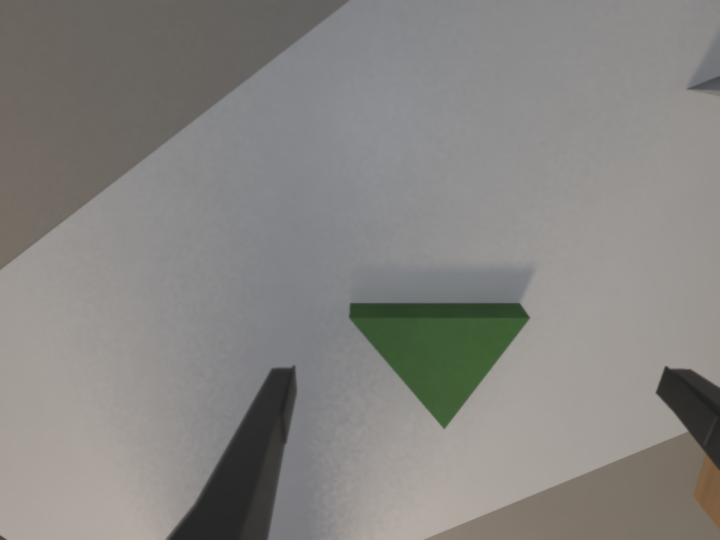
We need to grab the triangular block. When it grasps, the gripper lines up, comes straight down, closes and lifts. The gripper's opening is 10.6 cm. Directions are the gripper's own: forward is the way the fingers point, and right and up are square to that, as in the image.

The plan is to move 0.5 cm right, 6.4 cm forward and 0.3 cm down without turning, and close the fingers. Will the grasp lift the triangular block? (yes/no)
no

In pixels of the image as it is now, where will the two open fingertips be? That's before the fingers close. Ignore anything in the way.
(329, 289) and (576, 289)

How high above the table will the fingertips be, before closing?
0.7 cm

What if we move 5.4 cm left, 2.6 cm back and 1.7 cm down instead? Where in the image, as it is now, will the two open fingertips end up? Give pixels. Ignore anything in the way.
(73, 495) and (489, 497)

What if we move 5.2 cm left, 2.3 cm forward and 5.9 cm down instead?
(181, 461) and (448, 462)

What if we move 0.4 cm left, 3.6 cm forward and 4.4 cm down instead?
(306, 409) and (565, 409)

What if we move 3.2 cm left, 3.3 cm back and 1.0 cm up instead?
(122, 440) and (620, 442)

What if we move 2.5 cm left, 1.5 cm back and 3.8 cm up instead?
(167, 286) and (640, 286)

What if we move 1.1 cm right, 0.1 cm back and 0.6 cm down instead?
(333, 397) and (694, 398)
